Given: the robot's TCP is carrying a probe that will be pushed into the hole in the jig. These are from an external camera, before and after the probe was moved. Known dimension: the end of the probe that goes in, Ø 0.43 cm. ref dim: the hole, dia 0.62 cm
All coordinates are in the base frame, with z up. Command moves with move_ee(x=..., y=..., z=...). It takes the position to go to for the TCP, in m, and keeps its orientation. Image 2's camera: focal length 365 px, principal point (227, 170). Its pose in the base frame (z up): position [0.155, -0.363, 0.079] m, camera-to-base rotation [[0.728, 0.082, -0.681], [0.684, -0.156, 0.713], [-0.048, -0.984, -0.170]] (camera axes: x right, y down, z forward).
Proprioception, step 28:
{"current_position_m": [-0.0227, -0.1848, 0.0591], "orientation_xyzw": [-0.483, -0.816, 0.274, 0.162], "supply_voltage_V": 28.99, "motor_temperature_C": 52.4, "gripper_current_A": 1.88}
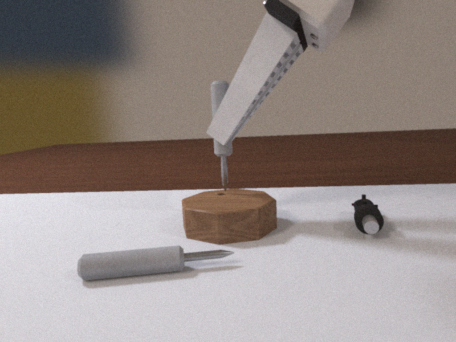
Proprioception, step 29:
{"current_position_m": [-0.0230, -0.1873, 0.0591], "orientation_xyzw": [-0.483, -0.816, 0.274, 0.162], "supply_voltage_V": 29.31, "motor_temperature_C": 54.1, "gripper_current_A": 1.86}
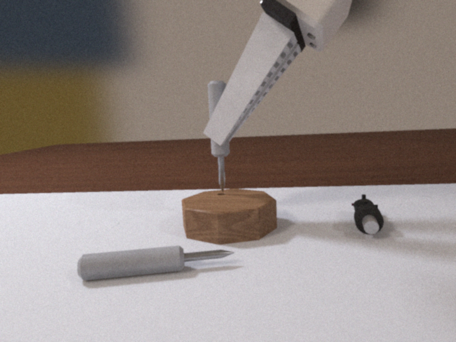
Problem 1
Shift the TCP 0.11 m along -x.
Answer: move_ee(x=-0.1330, y=-0.1873, z=0.0591)
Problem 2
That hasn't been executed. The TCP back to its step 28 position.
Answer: move_ee(x=-0.0227, y=-0.1848, z=0.0591)
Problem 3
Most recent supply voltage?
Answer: 29.31 V
